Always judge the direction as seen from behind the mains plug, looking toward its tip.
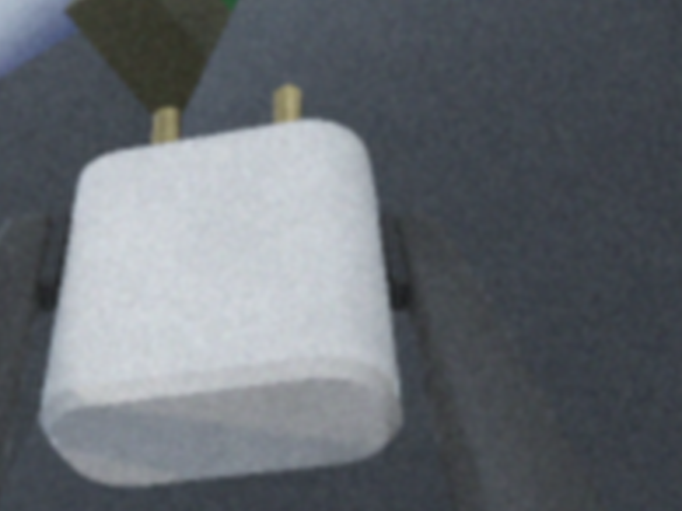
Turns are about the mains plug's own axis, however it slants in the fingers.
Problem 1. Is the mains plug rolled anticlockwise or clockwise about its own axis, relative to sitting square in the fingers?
Anticlockwise
